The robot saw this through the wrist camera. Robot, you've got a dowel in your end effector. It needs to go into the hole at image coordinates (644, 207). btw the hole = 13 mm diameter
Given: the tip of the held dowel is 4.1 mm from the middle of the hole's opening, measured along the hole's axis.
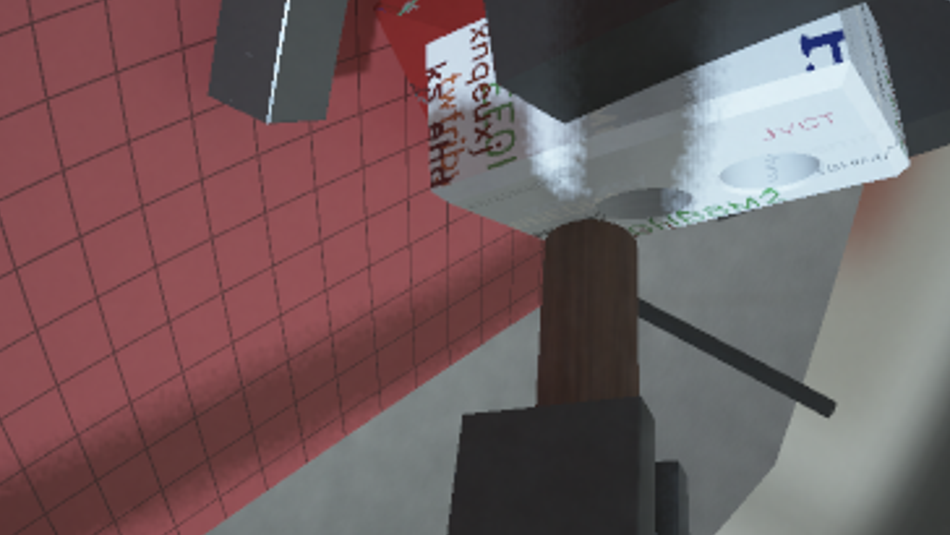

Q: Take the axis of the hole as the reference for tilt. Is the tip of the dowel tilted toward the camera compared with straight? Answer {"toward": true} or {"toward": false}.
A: {"toward": false}

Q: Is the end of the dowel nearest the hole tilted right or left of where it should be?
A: right

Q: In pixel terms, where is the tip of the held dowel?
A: (590, 247)

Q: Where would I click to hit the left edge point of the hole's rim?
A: (596, 211)

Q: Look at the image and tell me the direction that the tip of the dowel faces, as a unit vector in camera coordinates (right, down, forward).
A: [0.03, -0.89, 0.45]
